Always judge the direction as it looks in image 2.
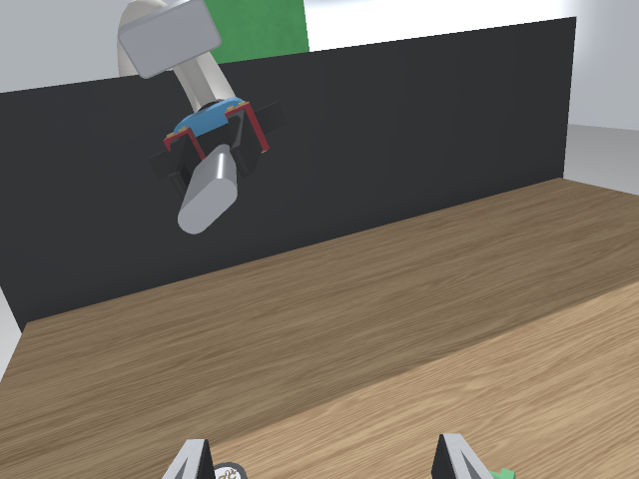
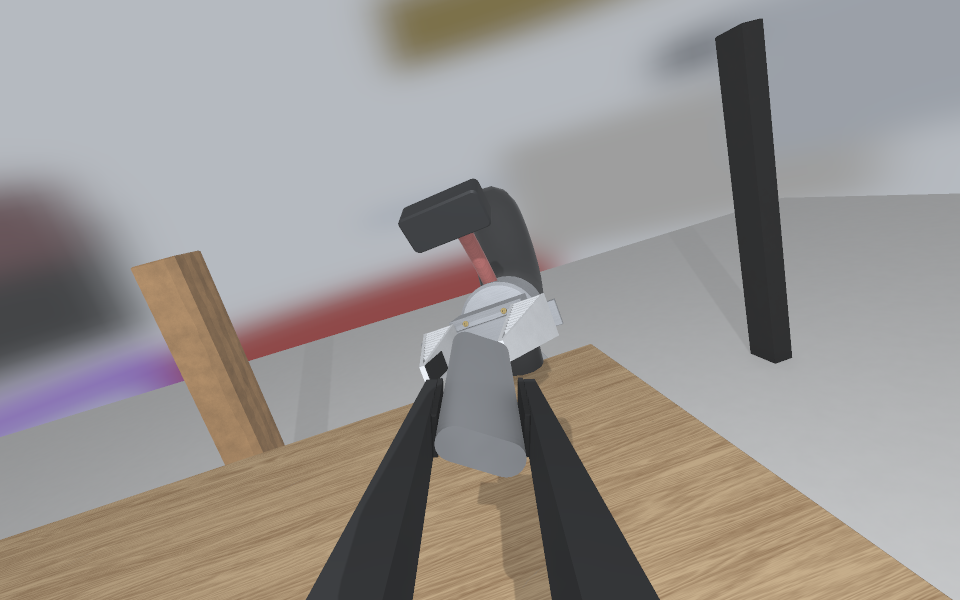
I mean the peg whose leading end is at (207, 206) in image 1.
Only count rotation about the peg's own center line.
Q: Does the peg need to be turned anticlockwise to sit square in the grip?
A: yes
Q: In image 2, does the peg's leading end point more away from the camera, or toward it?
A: away
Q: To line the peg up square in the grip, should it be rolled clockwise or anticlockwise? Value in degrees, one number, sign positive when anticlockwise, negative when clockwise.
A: 19
